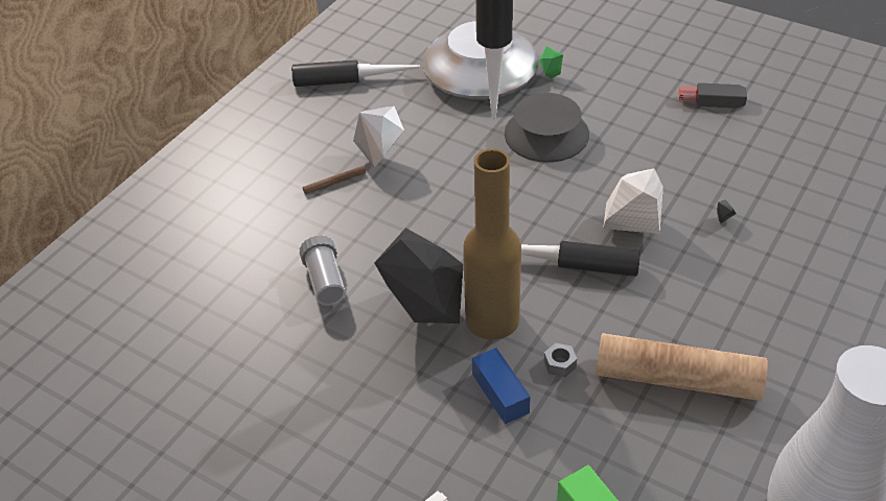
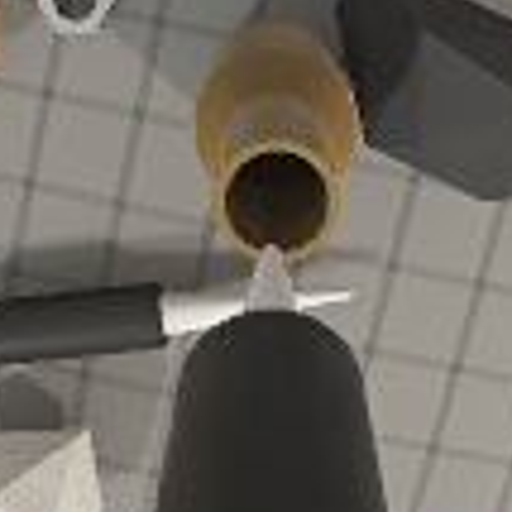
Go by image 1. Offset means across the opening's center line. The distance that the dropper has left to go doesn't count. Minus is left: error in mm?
1 mm
